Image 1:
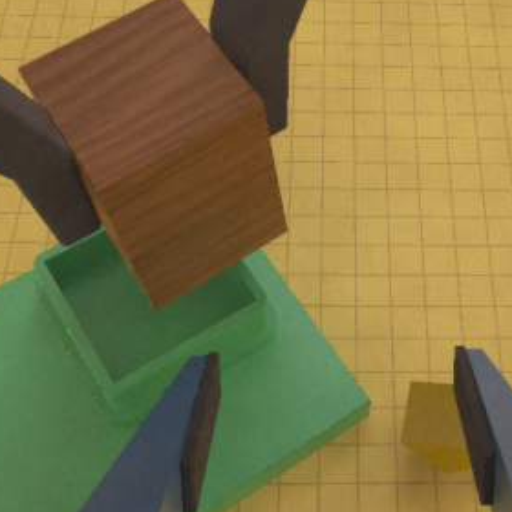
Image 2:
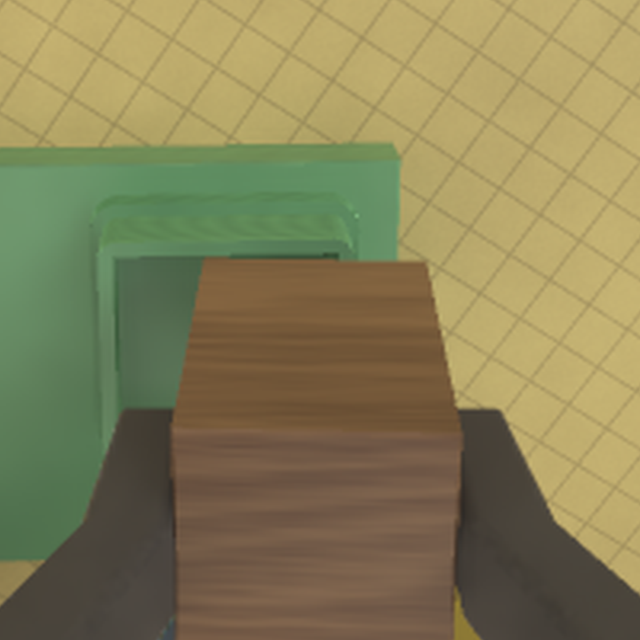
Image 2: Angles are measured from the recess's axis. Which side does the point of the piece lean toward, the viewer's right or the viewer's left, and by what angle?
The viewer's right, 5°
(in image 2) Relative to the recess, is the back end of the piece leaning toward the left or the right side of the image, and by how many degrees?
Toward the left side, 5 degrees
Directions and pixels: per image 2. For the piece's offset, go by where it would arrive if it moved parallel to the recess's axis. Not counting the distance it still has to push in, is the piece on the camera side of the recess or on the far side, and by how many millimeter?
On the camera side, 2.8 mm.
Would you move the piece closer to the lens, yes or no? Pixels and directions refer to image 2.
No
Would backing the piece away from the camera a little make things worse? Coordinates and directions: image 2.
No
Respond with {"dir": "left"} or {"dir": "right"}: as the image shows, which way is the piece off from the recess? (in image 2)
{"dir": "right"}
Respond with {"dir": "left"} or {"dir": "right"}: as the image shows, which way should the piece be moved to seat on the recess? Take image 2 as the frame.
{"dir": "left"}
